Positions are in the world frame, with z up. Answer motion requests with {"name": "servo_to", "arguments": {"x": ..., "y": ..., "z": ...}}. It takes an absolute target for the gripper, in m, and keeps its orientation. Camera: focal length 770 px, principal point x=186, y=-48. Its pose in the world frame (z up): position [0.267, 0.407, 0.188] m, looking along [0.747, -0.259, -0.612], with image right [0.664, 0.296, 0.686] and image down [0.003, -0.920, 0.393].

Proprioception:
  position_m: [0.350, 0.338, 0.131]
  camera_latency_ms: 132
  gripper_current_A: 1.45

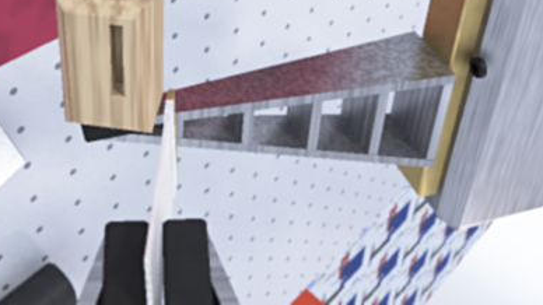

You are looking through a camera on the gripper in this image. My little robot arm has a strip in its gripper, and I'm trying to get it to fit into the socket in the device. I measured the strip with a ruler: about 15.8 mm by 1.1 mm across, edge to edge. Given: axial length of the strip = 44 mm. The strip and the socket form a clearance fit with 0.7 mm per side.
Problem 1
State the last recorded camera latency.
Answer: 132 ms
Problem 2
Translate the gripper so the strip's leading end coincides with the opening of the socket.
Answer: {"name": "servo_to", "arguments": {"x": 0.348, "y": 0.343, "z": 0.115}}
